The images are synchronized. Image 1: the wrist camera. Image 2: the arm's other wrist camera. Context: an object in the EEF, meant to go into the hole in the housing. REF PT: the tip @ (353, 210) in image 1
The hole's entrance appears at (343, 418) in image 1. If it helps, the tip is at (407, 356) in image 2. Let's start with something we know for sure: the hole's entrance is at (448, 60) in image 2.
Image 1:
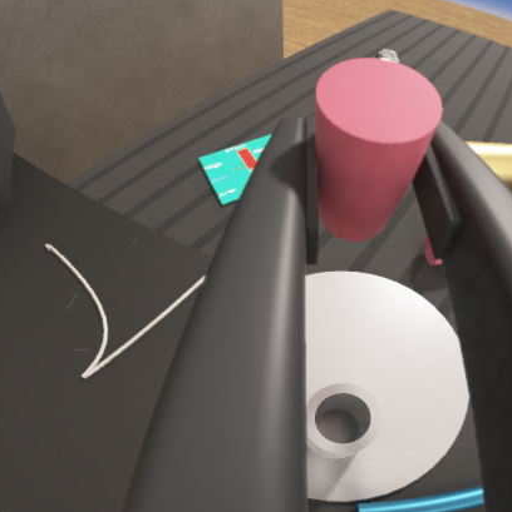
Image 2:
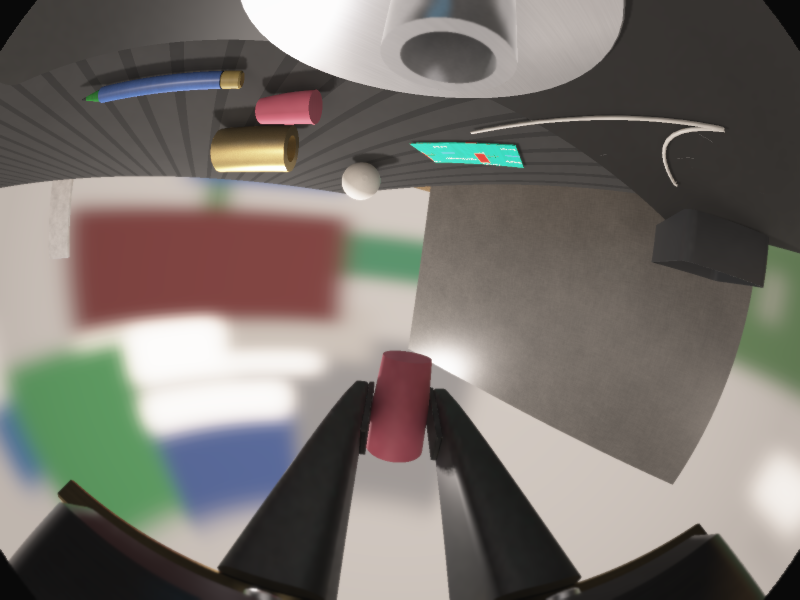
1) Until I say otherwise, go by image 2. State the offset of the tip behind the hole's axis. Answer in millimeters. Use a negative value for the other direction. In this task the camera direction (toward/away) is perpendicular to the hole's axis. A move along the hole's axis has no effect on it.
+34.4
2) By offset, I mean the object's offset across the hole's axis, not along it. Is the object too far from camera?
Yes
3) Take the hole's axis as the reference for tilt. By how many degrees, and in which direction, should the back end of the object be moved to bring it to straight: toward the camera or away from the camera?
10°, away from the camera
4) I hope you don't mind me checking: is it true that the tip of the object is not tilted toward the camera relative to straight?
Yes
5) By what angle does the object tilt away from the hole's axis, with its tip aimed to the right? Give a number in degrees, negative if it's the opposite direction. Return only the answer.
0
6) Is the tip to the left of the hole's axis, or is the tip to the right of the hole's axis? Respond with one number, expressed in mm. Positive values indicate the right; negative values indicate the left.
-0.5
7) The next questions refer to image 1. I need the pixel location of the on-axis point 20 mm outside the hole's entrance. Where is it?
(349, 408)
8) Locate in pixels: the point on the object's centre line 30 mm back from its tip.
(375, 116)
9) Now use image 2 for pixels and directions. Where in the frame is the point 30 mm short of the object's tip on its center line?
(395, 435)
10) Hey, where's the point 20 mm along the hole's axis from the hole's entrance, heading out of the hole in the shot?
(438, 142)
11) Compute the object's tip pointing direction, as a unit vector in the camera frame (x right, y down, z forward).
[0.13, -0.99, -0.04]
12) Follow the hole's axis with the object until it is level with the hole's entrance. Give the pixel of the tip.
(439, 119)
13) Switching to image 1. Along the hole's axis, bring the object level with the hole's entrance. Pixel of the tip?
(332, 336)
